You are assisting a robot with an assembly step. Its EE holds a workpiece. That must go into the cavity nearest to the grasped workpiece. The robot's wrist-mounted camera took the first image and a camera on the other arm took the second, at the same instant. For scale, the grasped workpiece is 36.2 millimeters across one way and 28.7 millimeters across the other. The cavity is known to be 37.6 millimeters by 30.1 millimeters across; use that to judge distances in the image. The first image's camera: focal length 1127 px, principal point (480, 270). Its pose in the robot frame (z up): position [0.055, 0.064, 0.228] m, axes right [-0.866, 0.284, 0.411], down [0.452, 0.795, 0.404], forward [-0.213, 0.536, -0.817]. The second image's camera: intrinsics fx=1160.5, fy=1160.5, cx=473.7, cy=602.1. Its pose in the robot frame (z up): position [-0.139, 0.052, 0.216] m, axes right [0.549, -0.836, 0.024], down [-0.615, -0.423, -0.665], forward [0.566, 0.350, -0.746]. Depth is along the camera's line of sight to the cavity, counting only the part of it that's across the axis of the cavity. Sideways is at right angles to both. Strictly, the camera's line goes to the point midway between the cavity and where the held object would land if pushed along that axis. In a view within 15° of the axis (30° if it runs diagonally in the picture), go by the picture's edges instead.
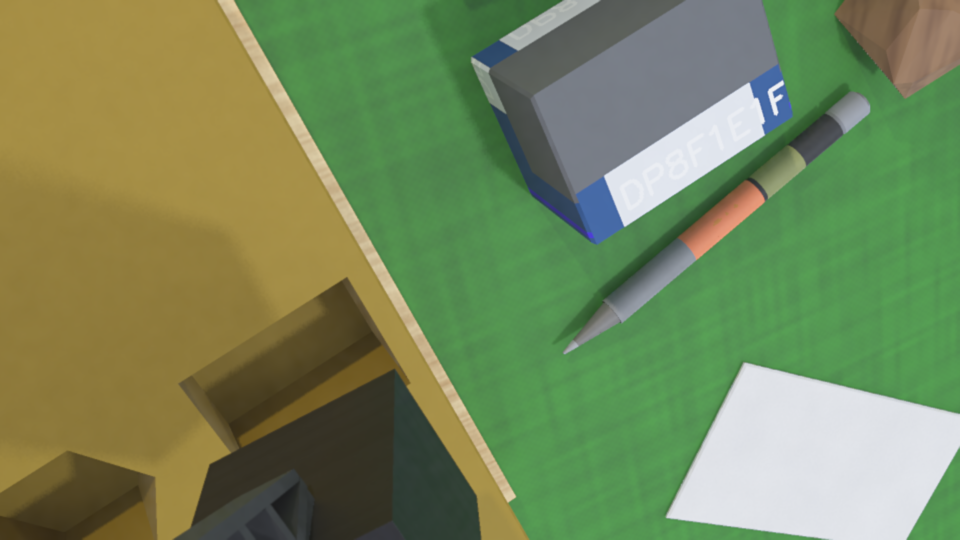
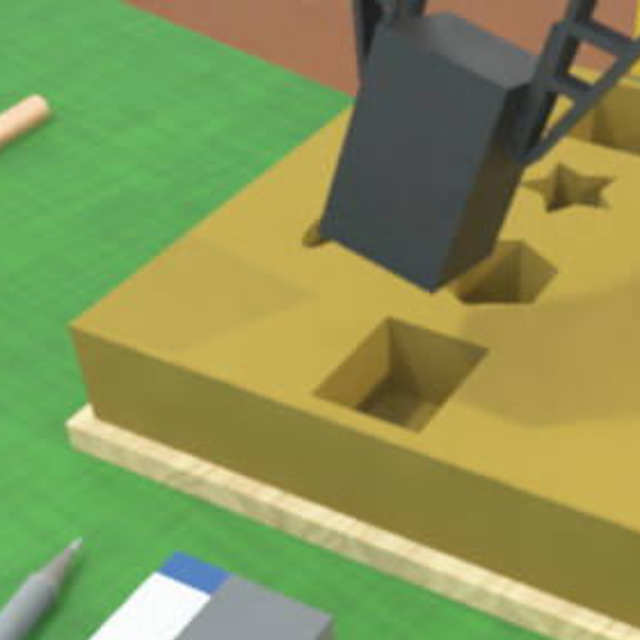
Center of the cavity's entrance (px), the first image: (300, 383)
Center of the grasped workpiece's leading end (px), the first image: (345, 480)
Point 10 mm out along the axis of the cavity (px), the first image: (314, 408)
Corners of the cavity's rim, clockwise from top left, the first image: (177, 383), (347, 276), (410, 383), (255, 485)
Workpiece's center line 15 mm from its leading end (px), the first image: (340, 530)
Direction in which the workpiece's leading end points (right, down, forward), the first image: [-0.06, -0.37, 0.93]
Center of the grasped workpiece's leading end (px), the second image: (408, 244)
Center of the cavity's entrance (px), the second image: (402, 371)
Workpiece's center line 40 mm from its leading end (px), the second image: (469, 66)
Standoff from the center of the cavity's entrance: 34.6 mm
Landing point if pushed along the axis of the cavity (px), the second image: (410, 370)
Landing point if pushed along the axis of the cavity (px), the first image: (290, 382)
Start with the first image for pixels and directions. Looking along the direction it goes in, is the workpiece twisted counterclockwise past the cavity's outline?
Yes.
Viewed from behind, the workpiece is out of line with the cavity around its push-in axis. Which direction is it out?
Counterclockwise
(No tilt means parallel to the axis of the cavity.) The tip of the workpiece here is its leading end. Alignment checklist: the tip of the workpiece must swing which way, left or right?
left
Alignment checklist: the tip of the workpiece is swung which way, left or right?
right
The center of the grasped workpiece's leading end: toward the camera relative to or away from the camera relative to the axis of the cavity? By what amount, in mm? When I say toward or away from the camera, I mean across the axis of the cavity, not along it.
Toward, 1.4 mm
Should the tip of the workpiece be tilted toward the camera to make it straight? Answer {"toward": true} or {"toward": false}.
{"toward": true}
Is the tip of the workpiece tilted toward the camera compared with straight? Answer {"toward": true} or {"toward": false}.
{"toward": false}
